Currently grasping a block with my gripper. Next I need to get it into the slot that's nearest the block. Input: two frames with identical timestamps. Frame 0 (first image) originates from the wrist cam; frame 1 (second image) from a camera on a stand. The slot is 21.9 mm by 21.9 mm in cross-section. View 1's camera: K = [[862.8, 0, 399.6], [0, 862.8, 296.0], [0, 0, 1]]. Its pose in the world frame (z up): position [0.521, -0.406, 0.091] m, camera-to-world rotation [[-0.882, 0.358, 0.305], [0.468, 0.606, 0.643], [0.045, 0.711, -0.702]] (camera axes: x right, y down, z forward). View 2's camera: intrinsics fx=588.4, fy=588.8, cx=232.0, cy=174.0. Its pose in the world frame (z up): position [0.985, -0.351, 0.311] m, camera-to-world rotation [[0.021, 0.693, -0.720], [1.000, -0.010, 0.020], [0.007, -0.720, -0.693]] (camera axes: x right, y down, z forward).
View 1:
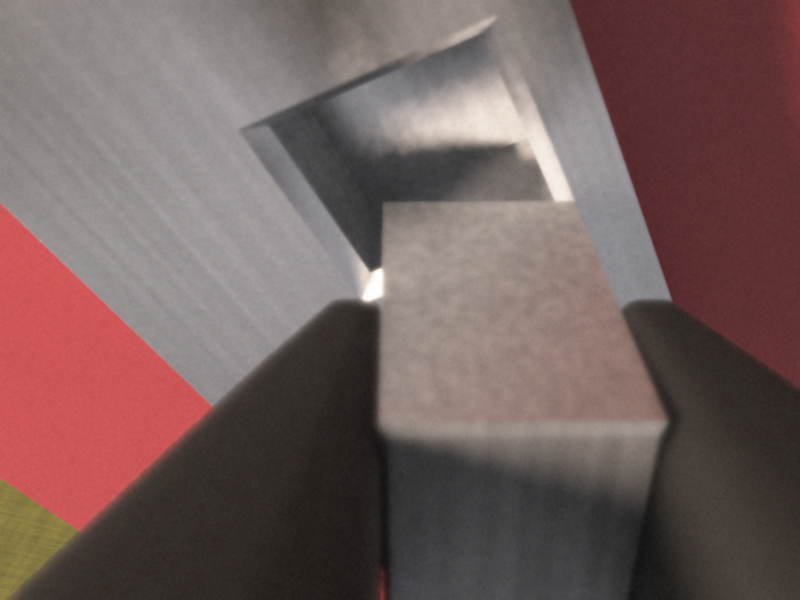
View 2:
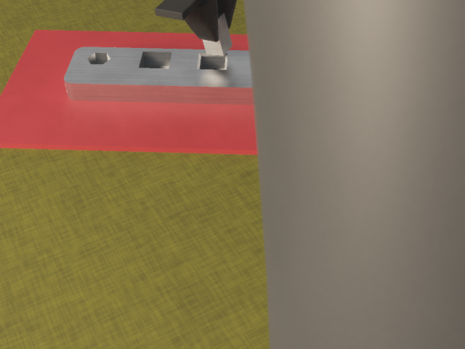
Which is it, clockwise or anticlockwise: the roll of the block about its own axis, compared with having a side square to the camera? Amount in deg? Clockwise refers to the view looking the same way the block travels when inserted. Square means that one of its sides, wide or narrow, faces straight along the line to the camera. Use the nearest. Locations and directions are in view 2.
Clockwise, 35°
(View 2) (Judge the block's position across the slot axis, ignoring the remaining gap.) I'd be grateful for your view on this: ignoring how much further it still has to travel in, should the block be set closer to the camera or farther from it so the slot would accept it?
closer
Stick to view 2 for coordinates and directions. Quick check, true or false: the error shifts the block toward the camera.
False
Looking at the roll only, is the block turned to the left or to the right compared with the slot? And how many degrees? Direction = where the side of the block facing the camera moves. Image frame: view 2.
Left, 25°
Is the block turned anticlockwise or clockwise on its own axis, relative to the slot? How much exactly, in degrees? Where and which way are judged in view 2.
Clockwise, 25°
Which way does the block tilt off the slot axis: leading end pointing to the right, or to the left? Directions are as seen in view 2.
Right
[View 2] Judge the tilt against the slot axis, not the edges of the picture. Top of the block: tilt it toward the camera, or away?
Toward
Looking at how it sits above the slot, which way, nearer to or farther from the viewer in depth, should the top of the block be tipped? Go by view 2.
Toward the viewer
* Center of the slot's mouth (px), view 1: (420, 178)
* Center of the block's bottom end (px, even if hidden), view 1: (474, 280)
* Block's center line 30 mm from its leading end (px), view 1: (511, 511)
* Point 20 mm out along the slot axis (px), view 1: (435, 327)
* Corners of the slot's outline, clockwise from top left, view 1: (267, 137), (484, 43), (559, 216), (370, 285)
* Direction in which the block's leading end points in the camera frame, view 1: [-0.01, -0.52, 0.85]
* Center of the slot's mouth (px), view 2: (212, 61)
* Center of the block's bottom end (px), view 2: (219, 50)
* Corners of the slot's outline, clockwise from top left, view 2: (201, 54), (225, 54), (224, 68), (199, 67)
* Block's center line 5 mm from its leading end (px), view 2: (218, 45)
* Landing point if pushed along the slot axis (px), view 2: (219, 60)
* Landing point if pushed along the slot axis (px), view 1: (464, 215)
